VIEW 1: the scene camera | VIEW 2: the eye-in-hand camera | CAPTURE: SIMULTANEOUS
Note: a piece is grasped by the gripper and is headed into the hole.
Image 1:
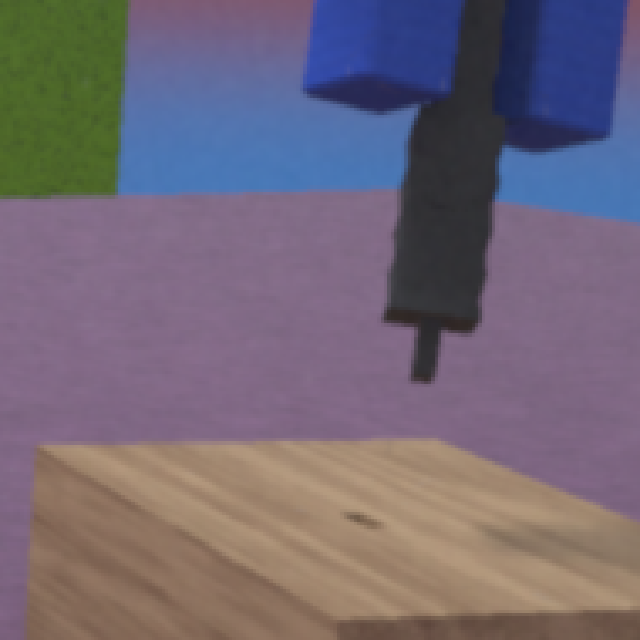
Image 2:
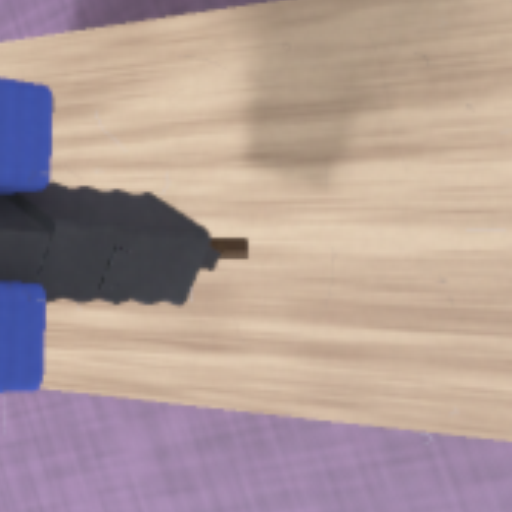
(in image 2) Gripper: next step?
Swing the piece's tail end 14.2 deg down in the image and 9.6 deg towards the camera, pivoting on its tip. Turn it 25.5 deg counterclockwise, as seen from its tail end. Shift the piece 0.7 mm down in the image and 6.2 mm away from the camera. Then guide it straight in.
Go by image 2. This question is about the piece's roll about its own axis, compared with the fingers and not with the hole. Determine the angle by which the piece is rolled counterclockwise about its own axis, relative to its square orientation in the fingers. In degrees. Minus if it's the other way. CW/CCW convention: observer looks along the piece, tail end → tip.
-26.5
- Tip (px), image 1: [422, 379]
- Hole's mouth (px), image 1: [364, 520]
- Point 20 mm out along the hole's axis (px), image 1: [378, 330]
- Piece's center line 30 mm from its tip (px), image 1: [461, 93]
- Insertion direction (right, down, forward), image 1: [-0.05, 0.99, 0.12]
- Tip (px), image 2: [200, 250]
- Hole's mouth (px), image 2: [224, 248]
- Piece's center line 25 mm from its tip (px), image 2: [29, 238]
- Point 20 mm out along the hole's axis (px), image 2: [140, 274]
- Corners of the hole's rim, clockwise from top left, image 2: [201, 238], [247, 238], [249, 259], [202, 258]
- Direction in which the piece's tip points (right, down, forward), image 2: [0.81, 0.06, 0.59]
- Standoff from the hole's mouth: 15.9 mm
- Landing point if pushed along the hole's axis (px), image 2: [265, 230]
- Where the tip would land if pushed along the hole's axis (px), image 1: [410, 533]
